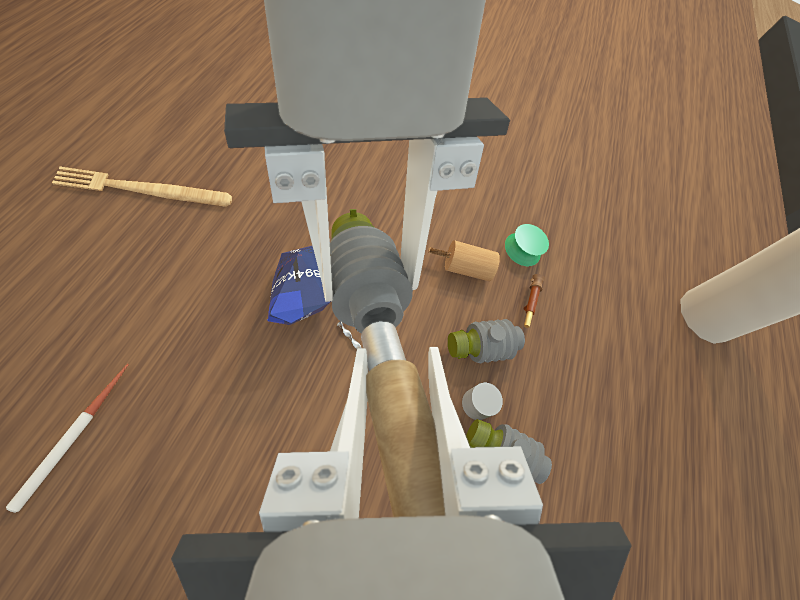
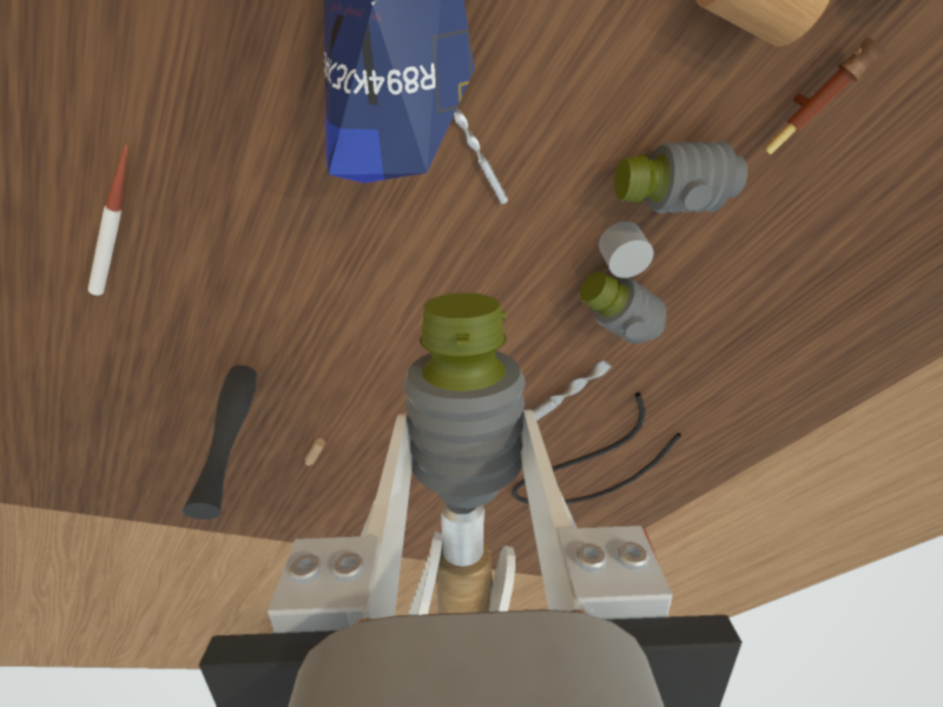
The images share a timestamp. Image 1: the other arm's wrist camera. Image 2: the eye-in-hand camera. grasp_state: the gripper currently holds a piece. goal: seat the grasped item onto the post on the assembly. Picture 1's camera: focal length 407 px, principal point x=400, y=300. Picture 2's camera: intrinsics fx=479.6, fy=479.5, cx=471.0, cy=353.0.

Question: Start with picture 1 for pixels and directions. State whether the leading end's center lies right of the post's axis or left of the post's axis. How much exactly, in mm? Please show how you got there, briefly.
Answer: Leading end at x=378, y=319, post at x=377, y=330
Gap along the axis ≈ 7.0 mm
Pushed straight on, it lands at x=382, y=331
Its miss has a component of 4.1 px right
Scale that way ≈ 2.39 px/mm
Offset = 4.1 / 2.39 = 1.7 mm
Final answer: right, 1.7 mm
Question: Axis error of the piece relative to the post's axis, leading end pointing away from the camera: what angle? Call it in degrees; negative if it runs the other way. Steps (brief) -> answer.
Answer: Leading end at x=378, y=319
50 mm back along its center line: x=357, y=247
If it were straight, that would be at x=358, y=250
The difference has a component of 2.9 px toward the camera
At about 1.55 px/mm, that's 2.9 / 1.55 = 1.9 mm
Its back end leans asin(1.9 / 50) = 2° that way, so its leading end points away from the camera
Final answer: 2
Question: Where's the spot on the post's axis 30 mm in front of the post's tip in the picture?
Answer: x=364, y=283
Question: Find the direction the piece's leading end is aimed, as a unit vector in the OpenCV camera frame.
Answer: [0.26, 0.71, -0.66]
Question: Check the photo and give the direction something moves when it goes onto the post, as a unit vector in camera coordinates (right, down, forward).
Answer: [0.24, 0.68, -0.69]
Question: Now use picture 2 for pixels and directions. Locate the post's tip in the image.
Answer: x=462, y=503
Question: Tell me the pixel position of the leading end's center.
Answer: x=467, y=485
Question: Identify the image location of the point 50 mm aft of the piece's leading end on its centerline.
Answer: x=463, y=355
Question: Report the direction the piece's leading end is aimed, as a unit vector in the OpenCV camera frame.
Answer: [0.02, 0.90, 0.43]
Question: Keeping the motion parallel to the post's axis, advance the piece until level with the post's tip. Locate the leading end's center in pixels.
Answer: x=467, y=501
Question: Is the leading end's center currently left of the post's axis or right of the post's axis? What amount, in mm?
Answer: right, 2.0 mm
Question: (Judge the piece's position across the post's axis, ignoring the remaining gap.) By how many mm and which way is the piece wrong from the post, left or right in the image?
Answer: 2.0 mm right
